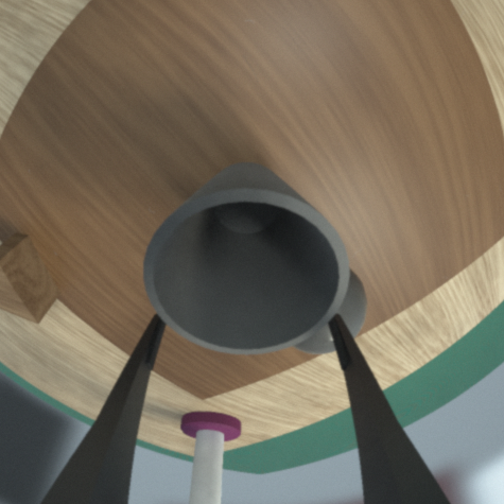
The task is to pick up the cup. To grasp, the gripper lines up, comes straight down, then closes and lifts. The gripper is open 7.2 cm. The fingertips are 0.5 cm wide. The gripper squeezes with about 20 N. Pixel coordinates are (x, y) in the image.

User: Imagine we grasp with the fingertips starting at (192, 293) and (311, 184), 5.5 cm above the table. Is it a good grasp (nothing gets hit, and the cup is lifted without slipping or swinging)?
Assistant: Yes.
